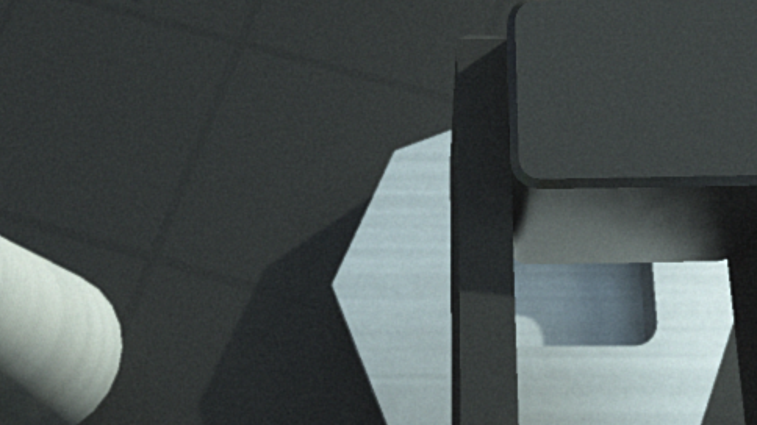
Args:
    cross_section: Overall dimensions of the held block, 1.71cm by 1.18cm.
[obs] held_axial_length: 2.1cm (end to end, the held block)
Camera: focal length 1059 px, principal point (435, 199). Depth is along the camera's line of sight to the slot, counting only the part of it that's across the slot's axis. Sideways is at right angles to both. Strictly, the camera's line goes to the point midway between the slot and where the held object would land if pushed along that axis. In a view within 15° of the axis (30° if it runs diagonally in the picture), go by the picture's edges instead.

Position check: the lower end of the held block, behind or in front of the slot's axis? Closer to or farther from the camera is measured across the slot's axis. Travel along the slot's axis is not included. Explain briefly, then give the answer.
Lower end at (618, 188), slot at (564, 282)
Gap along the axis ≈ 32.2 mm
Pushed straight in, it lands at (564, 304)
Its miss has a component of 19.9 px toward the viewer
Scale that way ≈ 9.1 px/mm
Offset = 19.9 / 9.1 = 2.2 mm
Answer: in front
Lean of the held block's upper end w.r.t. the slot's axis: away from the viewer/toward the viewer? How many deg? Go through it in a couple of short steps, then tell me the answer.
If it were straight, the held block would be seen about 24° from end-on
It's seen about 17° from end-on
Its upper end leans 24 - 17 = 7° toward the viewer, so its lower end points away from the viewer
Answer: 7° toward
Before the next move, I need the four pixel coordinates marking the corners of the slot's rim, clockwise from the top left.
(473, 221), (649, 221), (659, 346), (475, 345)
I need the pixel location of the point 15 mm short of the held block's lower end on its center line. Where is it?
(645, 120)
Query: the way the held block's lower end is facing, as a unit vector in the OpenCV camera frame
[0.05, 0.27, 0.96]
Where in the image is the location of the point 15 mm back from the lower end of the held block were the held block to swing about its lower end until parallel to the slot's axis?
(659, 98)
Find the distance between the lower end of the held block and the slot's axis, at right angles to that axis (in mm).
2.4
